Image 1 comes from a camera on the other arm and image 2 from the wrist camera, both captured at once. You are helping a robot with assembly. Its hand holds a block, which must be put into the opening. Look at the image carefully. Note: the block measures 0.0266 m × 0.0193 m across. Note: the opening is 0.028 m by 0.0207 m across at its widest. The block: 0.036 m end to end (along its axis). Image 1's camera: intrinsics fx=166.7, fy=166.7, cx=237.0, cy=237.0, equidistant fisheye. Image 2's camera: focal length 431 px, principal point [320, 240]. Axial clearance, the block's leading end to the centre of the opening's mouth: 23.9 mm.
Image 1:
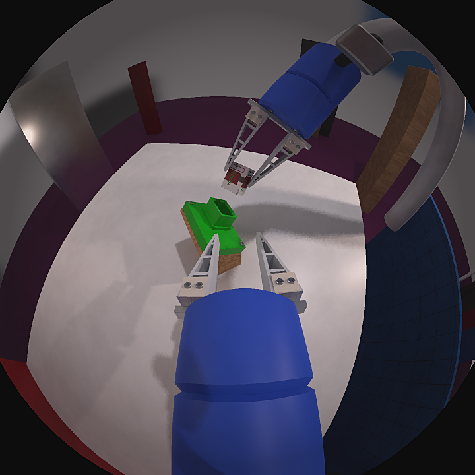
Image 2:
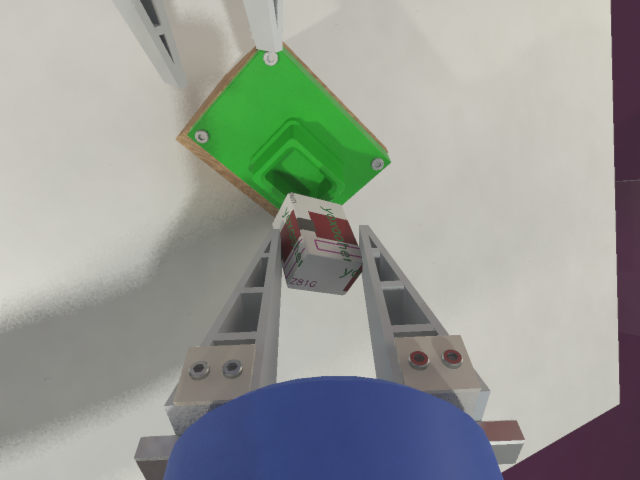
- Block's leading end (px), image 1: [232, 191]
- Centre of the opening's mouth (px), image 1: [223, 207]
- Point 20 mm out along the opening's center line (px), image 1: [232, 195]
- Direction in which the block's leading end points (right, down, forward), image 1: [-0.41, 0.83, 0.38]
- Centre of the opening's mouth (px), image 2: [299, 183]
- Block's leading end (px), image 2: [307, 215]
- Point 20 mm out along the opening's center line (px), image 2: [299, 203]
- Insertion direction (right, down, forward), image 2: [-0.05, -0.56, 0.83]
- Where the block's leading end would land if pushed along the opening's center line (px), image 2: [306, 189]
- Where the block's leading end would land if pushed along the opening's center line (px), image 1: [222, 204]

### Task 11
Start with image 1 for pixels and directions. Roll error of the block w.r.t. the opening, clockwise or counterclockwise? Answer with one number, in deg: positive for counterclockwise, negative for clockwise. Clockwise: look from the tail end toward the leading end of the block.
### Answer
20

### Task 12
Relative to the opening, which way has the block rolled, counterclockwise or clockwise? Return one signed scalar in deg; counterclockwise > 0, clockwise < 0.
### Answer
20

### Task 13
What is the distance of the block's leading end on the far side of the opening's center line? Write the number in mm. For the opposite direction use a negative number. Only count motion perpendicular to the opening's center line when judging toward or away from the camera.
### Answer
3.6

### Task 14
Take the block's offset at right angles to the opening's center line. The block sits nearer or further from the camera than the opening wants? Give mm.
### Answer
Further, 3.6 mm.

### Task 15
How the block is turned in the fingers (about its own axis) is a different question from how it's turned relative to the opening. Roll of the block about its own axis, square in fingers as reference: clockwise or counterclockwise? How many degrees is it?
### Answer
Clockwise, 29°

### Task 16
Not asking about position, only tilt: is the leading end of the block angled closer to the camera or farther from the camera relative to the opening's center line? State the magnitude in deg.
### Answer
Closer, 10°

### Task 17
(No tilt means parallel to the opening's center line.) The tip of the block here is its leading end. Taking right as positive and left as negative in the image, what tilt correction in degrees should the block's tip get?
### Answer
-11°

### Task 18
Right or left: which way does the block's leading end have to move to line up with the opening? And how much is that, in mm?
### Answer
Right, 3.4 mm

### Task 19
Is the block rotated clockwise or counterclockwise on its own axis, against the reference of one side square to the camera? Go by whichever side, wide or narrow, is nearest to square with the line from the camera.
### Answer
Clockwise
